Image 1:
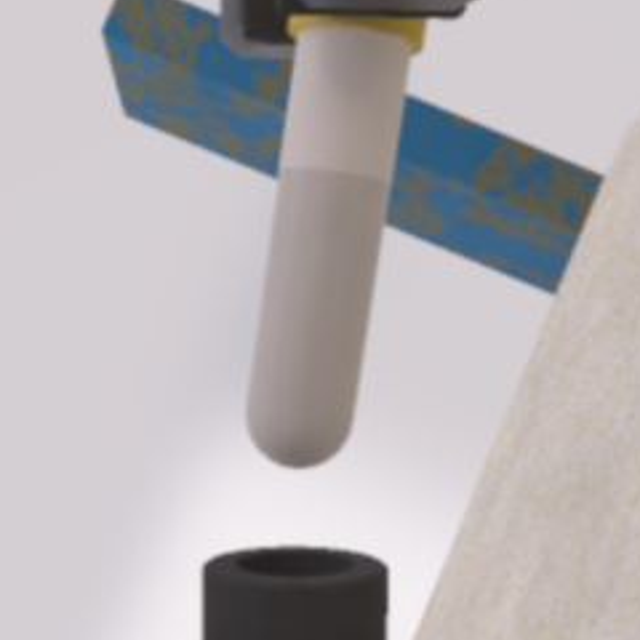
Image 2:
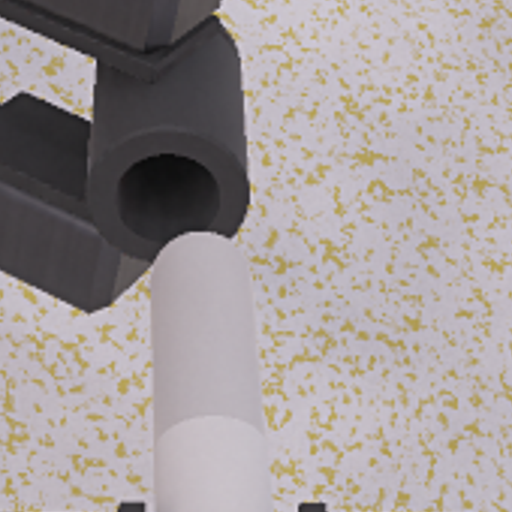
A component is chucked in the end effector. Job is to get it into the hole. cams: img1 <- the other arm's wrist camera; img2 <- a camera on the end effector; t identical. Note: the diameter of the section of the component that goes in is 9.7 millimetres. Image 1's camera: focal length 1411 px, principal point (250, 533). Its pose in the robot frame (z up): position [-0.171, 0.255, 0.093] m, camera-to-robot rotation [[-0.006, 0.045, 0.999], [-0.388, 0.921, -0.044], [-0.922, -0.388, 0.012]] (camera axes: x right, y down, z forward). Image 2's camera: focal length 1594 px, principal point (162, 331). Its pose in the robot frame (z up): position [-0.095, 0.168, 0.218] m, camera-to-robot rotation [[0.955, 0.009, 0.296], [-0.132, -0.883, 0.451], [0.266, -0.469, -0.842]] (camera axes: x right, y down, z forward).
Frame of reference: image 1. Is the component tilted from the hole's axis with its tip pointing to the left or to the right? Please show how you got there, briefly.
Tip at (291, 467)
30 mm back along its center line: (343, 123)
If it were straight, that would be at (293, 116)
The difference has a component of 50.2 px to the right
At about 11.74 px/mm, that's 50.2 / 11.74 = 4.3 mm
Its back end leans asin(4.3 / 30) = 8° that way, so its tip points to the left
Answer: left
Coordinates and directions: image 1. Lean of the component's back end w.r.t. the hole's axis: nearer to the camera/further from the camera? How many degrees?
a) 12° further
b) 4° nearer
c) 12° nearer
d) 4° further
d
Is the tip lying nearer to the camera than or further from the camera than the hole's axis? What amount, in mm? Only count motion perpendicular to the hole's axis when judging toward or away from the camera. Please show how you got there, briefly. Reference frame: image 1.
Image 1: tip at (291, 467), hole at (295, 563)
Image 2: tip at (199, 248), hole at (167, 199)
Let g be the gap along the axis, d the offset away from image 1's camera, and s the offset to the right in image 1
s ≈ -0.4 mm
In image 1 it looks 8.5 mm out along the axis: 0.98 g + 0.21 d = 8.5
In image 2 it looks 3.1 mm across the axis (right is positive): 0.97 d - 0.23 s = 3.1
Solving: g = 8.0 mm, d = 3.1 mm
Answer: 3.1 mm further
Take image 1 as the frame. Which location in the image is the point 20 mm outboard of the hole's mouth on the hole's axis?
(296, 333)
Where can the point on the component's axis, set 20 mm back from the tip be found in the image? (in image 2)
(208, 405)
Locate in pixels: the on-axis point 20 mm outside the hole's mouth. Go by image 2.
(166, 320)
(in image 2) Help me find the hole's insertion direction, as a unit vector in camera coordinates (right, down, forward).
[0.01, -0.61, 0.79]
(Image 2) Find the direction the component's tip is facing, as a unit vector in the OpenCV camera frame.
[-0.02, -0.72, 0.69]
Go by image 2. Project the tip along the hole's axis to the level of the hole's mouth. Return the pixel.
(198, 202)
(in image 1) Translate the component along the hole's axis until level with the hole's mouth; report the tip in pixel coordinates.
(290, 556)
